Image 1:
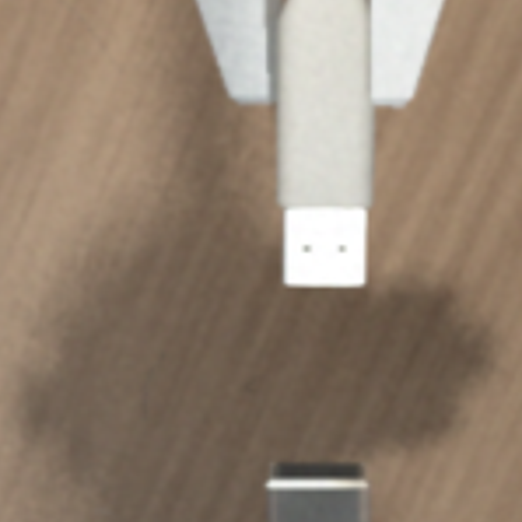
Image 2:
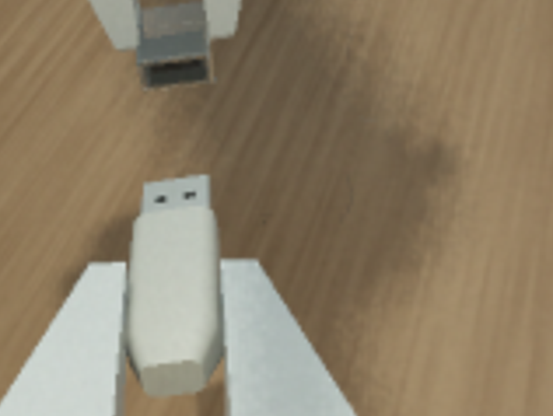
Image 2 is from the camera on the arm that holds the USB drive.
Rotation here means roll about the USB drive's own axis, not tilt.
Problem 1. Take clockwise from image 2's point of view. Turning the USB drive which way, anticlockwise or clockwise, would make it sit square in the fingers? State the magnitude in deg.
9° clockwise
